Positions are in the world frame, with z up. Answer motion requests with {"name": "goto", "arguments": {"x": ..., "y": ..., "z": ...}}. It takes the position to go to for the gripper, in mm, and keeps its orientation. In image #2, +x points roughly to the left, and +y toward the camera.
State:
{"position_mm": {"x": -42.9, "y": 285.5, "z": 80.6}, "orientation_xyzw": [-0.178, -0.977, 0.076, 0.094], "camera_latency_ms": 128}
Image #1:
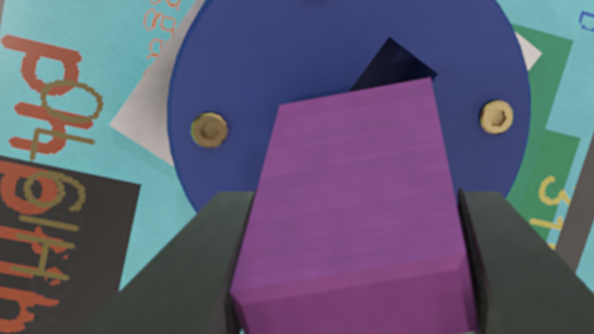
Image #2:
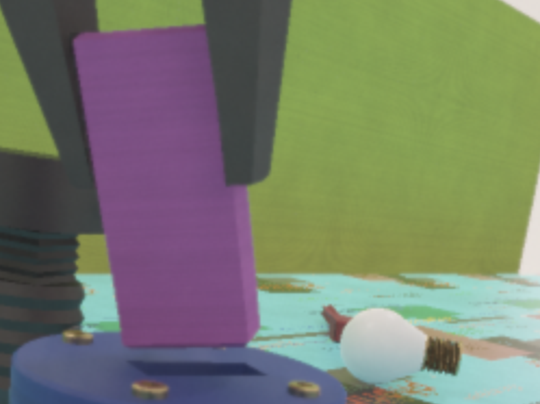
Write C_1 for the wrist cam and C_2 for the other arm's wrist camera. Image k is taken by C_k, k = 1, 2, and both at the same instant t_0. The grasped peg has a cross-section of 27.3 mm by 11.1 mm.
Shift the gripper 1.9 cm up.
{"name": "goto", "arguments": {"x": -42.9, "y": 285.5, "z": 99.6}}
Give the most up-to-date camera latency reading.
128 ms
